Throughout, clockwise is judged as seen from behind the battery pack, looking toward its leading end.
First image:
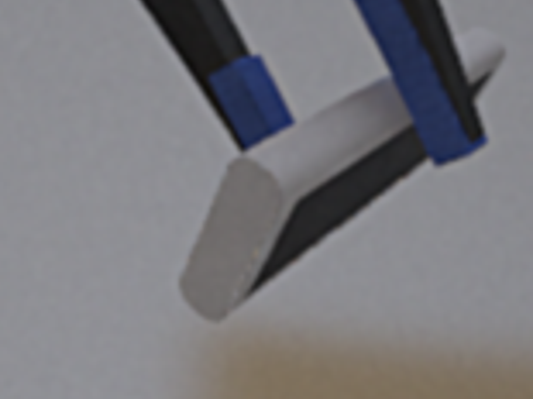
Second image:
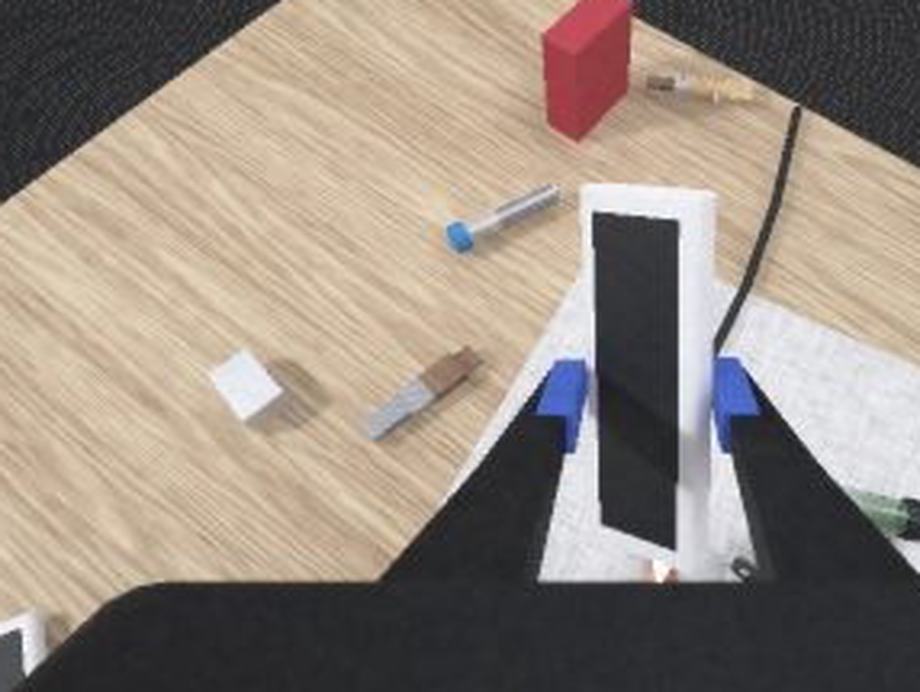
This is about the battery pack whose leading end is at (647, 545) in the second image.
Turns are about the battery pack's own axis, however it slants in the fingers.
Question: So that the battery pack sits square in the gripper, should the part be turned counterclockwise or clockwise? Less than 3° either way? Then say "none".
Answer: counterclockwise
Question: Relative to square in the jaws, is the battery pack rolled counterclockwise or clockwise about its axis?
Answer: clockwise
